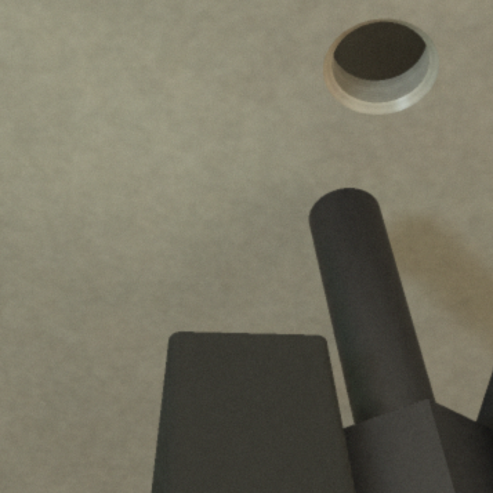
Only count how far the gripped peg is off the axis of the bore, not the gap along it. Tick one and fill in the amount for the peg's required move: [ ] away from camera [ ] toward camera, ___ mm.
Toward camera, 8.8 mm
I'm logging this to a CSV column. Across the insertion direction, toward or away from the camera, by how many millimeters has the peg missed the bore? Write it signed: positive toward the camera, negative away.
-8.8
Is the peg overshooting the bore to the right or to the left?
left
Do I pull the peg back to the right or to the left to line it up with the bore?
right
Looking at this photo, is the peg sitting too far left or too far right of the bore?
It's sitting too far left.
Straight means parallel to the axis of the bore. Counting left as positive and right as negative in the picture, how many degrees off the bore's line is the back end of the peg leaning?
-7°
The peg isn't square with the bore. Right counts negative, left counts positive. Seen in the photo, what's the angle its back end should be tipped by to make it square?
7°
